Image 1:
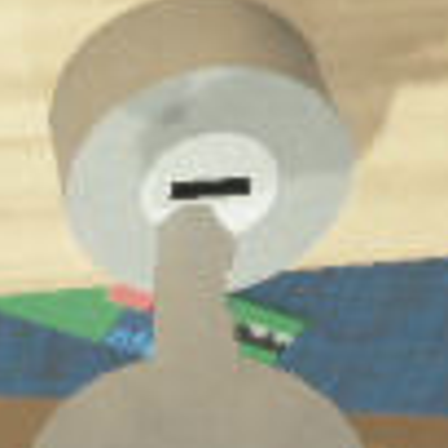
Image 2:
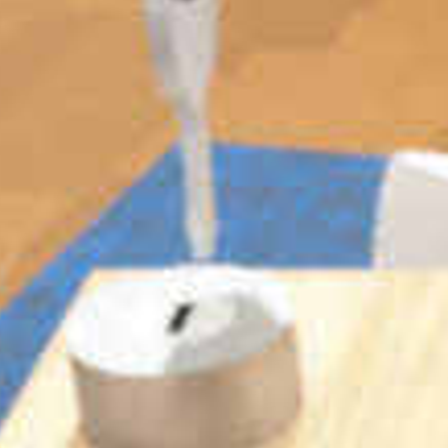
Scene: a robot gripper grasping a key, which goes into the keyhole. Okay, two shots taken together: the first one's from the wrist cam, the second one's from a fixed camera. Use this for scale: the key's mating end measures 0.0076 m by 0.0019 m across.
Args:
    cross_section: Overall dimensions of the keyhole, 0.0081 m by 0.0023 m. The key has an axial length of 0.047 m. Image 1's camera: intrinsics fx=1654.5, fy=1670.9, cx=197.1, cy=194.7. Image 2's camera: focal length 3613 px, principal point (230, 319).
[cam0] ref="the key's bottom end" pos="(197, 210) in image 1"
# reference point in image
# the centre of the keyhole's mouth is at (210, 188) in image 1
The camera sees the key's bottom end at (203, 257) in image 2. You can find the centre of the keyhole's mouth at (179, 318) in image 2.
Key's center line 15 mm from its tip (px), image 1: (197, 324)
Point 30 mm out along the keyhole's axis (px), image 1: (279, 413)
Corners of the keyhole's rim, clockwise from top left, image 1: (170, 182), (251, 176), (249, 194), (169, 200)
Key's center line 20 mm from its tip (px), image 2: (190, 98)
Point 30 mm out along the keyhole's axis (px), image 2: (148, 95)
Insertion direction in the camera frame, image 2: [0.12, 0.89, 0.45]
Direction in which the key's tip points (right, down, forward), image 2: [0.08, 0.96, 0.27]
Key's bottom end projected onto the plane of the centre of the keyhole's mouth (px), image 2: (210, 308)
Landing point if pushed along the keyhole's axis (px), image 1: (184, 164)
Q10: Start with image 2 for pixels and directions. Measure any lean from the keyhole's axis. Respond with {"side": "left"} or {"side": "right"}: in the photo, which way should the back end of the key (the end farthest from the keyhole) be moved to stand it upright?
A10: {"side": "left"}
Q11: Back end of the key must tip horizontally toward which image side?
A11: Left
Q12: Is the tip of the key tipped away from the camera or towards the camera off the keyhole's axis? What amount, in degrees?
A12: 11 degrees towards
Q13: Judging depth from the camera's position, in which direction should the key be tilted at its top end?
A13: Toward the camera's position
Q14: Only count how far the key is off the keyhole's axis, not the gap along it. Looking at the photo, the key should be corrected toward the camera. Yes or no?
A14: Yes
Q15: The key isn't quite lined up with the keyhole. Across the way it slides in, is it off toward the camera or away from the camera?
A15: away
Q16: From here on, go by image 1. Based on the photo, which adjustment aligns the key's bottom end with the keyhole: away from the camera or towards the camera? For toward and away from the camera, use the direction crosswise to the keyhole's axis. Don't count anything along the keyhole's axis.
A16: Away
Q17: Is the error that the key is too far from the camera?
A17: No
